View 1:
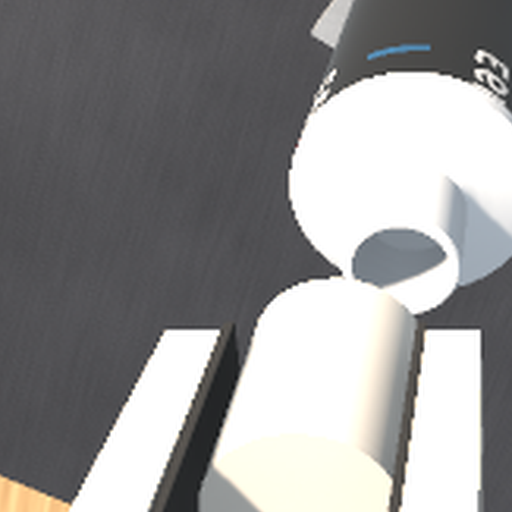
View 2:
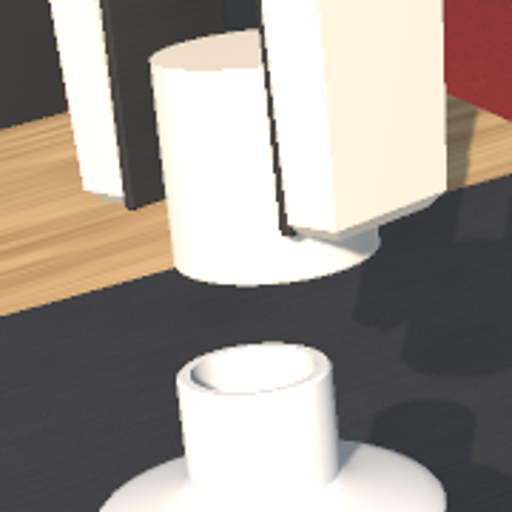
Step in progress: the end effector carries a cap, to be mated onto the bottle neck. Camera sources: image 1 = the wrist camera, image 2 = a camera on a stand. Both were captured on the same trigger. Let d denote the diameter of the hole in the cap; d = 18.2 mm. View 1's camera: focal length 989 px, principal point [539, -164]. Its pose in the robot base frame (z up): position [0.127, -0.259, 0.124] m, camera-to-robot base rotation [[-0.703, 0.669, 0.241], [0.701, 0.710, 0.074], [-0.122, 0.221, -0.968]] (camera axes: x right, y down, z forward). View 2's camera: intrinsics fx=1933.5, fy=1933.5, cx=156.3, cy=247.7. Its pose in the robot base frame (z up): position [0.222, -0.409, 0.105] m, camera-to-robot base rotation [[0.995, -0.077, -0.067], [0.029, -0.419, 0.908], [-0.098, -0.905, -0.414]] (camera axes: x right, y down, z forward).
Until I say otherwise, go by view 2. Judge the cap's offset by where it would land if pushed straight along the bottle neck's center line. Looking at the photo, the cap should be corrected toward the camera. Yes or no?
No
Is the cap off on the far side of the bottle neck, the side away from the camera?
No
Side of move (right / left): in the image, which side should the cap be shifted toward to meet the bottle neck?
Left
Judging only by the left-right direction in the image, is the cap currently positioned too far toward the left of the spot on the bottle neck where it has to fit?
No
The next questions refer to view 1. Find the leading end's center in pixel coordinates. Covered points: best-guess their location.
[340, 345]
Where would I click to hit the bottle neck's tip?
[400, 268]
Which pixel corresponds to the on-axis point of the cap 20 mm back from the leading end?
[306, 489]
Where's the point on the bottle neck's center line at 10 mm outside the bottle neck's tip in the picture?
[390, 322]
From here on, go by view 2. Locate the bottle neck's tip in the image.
[253, 368]
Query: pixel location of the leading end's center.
[276, 254]
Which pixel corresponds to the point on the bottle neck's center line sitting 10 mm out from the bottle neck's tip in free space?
[244, 283]
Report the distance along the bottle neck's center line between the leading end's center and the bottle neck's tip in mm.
14.3 mm
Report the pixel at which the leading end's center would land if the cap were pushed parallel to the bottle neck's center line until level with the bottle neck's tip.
[289, 379]
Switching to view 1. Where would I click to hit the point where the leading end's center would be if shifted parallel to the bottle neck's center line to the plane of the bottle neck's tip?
[359, 266]
